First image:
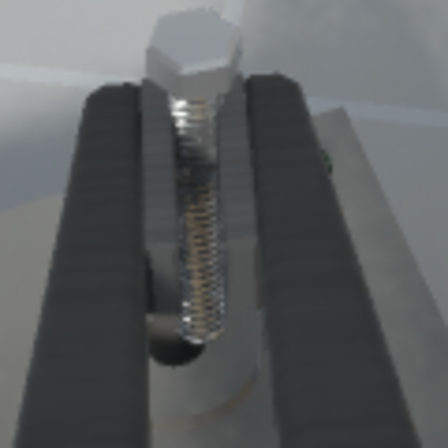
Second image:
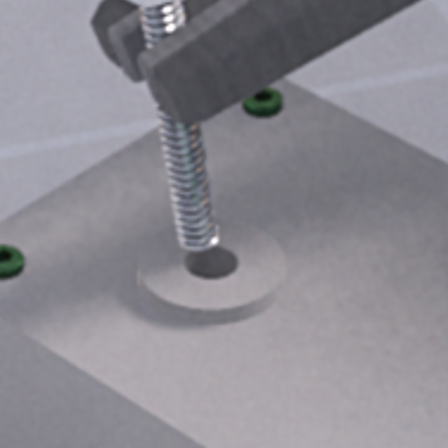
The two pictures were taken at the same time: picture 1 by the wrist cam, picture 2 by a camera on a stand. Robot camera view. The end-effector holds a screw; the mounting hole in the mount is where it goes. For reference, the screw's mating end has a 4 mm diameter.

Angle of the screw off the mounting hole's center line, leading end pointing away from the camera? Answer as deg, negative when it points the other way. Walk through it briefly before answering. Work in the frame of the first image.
Leading end at [200, 325]
30 mm back along its center line: [194, 60]
If it were straight, that would be at [174, 96]
The difference has a component of 35.0 px away from the camera
At about 11.13 px/mm, that's 35.0 / 11.13 = 3.1 mm
Its back end leans asin(3.1 / 30) = 6° that way, so its leading end points towards the camera
Answer: -6
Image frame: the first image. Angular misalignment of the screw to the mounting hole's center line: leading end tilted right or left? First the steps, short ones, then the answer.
Leading end at [200, 325]
30 mm back along its center line: [194, 60]
If it were straight, that would be at [174, 96]
The difference has a component of 24.7 px right
At about 13.86 px/mm, that's 24.7 / 13.86 = 1.8 mm
Its back end leans asin(1.8 / 30) = 3° that way, so its leading end points left
Answer: left
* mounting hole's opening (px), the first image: [175, 337]
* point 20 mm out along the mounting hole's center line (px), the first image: [155, 193]
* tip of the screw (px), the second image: [198, 239]
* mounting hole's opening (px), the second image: [211, 262]
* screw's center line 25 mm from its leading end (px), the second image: [163, 24]
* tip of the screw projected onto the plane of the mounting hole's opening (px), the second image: [198, 251]
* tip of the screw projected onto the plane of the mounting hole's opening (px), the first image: [202, 334]
